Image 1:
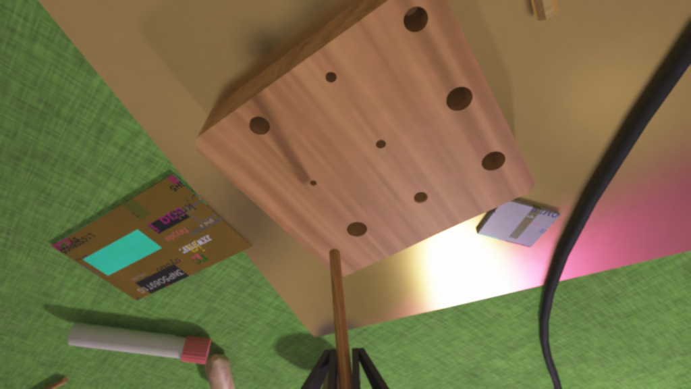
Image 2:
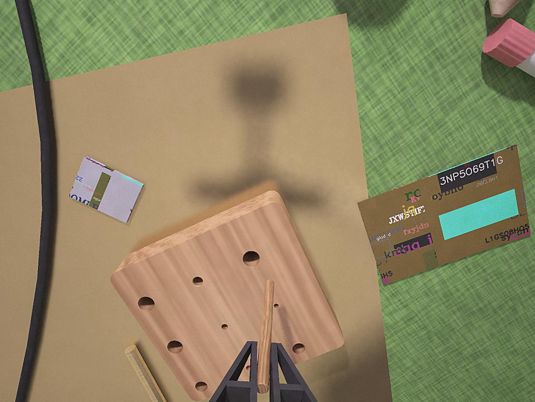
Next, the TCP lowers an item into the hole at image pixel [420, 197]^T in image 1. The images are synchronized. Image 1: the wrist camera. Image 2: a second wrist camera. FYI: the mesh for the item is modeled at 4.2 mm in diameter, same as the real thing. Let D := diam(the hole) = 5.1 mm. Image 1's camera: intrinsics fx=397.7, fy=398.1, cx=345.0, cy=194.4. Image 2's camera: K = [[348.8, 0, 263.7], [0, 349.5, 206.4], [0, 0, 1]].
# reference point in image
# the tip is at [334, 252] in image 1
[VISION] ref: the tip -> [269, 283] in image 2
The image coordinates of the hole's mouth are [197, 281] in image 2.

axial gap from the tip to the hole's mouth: 15.7 mm
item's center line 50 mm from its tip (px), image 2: [263, 362]
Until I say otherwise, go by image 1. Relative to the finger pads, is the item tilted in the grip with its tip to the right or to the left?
left
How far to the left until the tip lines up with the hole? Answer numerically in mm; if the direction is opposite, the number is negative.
-36.0
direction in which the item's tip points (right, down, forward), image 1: [-0.09, -0.63, 0.78]
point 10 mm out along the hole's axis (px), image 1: [424, 214]
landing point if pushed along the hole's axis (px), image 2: [268, 267]
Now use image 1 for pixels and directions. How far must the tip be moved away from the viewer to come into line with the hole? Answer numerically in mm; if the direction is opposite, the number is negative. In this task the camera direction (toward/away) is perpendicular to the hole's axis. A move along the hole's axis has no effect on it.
-9.4
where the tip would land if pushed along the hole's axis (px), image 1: [334, 224]
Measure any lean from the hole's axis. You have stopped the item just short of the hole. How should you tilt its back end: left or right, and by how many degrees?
Left, 4°
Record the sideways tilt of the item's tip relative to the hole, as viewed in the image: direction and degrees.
Left, 4°
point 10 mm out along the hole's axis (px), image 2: [194, 292]
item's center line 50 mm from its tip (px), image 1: [345, 378]
